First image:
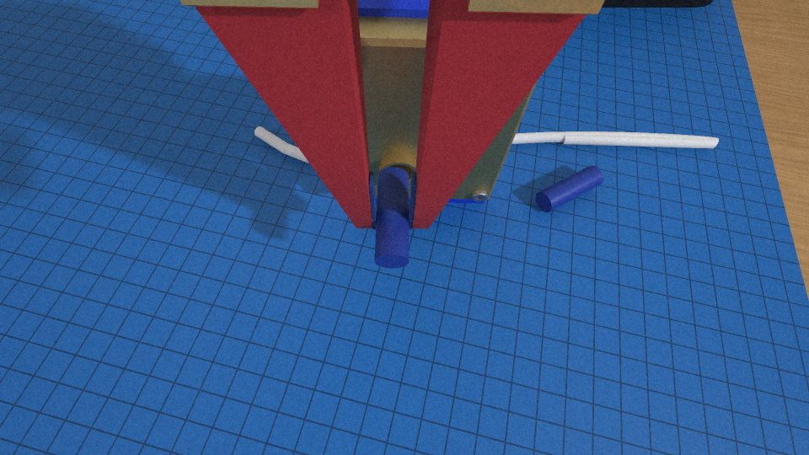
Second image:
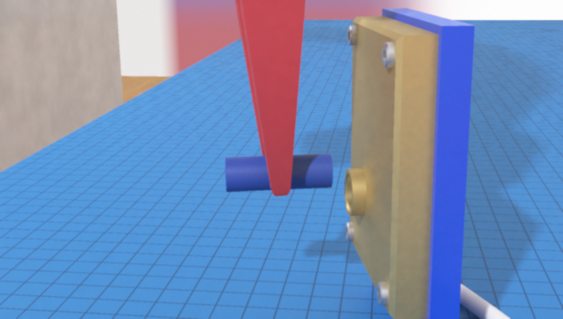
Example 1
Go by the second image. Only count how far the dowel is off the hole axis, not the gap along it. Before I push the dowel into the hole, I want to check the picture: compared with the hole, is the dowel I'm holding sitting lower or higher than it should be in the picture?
higher
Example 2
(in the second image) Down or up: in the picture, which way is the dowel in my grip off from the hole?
up
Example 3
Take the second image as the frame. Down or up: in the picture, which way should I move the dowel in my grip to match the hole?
down
